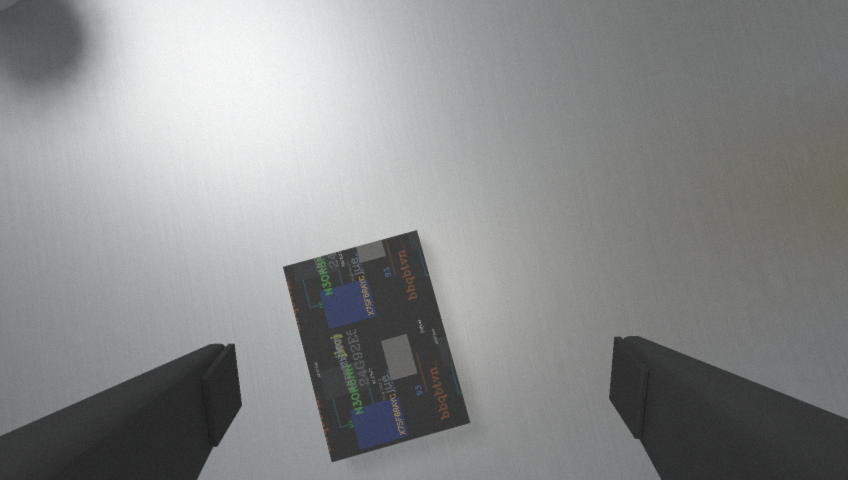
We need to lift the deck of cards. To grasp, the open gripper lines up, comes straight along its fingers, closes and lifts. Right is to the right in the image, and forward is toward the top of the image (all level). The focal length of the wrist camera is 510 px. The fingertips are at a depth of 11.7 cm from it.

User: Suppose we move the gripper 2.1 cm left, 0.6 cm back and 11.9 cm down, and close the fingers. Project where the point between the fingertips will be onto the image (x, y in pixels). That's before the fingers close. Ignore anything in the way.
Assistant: [377, 342]

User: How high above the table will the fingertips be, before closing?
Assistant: 0.9 cm

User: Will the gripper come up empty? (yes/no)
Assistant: no

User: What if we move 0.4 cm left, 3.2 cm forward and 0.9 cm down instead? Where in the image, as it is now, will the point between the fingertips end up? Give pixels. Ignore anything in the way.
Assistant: [408, 234]

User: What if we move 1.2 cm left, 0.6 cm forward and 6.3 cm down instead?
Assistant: [390, 324]
